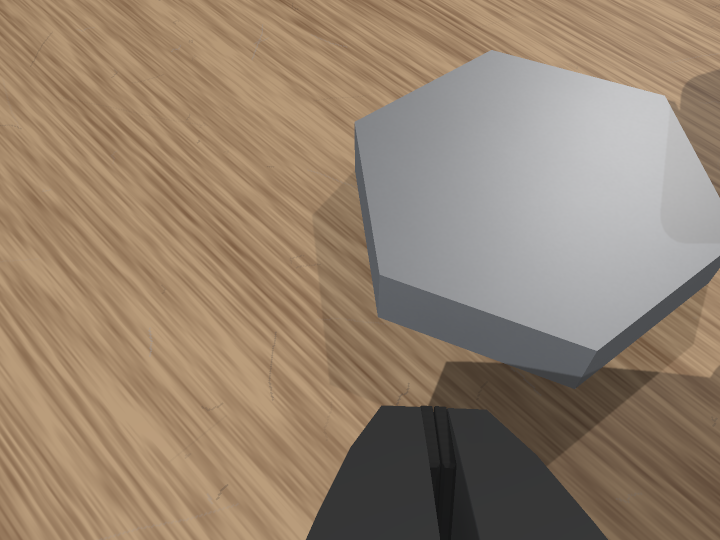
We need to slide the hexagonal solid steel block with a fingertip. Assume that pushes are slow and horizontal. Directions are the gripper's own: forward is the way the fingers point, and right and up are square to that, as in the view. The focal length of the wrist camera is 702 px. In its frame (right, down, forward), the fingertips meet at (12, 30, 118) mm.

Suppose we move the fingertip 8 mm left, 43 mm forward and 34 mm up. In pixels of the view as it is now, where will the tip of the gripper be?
(390, 197)

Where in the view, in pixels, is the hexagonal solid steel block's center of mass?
(528, 200)

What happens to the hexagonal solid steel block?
It slides, and turns clockwise by about 30° (seen from above).
